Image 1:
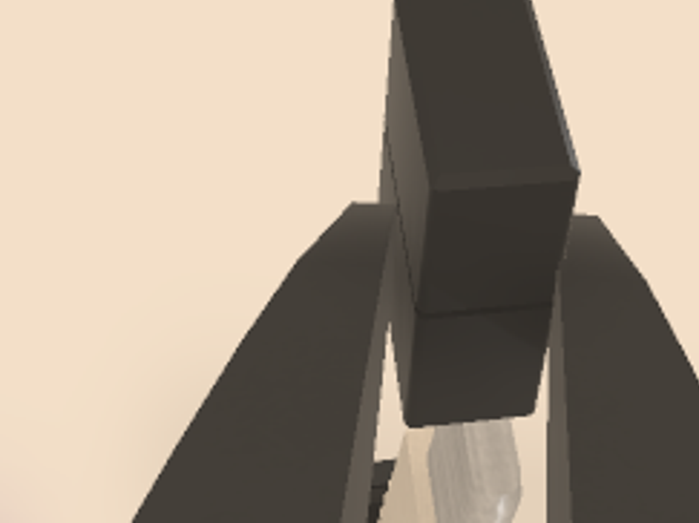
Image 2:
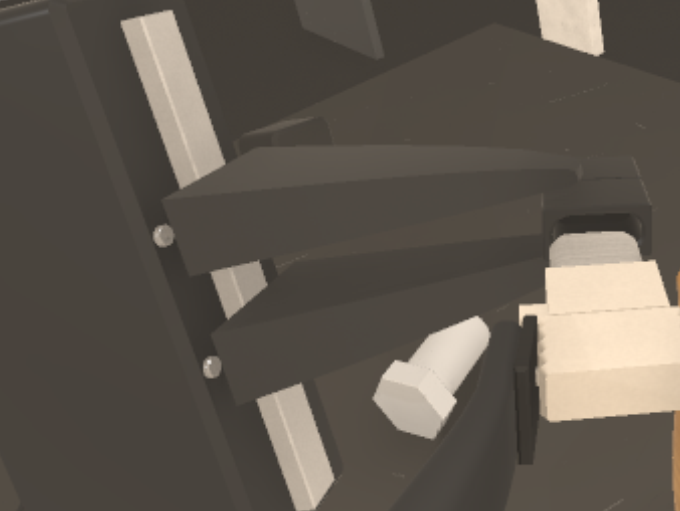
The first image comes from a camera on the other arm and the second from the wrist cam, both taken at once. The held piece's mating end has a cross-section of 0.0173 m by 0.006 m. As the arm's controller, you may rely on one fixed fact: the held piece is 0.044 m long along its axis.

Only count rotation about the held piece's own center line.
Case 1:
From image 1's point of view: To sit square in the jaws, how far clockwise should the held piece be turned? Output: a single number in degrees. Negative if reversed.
1
